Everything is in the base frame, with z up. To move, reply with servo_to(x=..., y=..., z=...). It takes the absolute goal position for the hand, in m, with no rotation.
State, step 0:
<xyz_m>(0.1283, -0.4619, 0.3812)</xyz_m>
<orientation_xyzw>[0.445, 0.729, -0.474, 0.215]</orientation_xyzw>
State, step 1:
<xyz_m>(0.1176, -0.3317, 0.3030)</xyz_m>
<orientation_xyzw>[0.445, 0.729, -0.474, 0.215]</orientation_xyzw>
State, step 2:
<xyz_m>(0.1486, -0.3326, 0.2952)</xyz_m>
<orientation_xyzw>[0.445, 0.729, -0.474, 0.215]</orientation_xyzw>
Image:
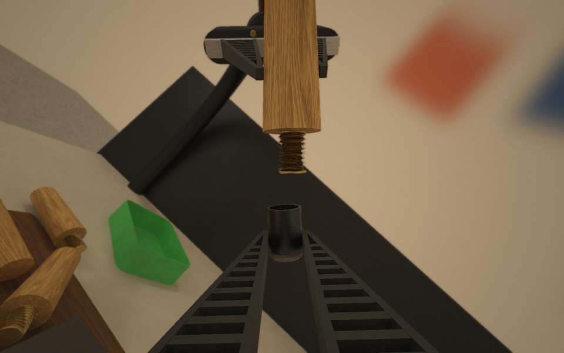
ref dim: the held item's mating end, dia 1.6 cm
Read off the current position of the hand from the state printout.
(0.1486, -0.3326, 0.2952)

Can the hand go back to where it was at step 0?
servo_to(x=0.1283, y=-0.4619, z=0.3812)
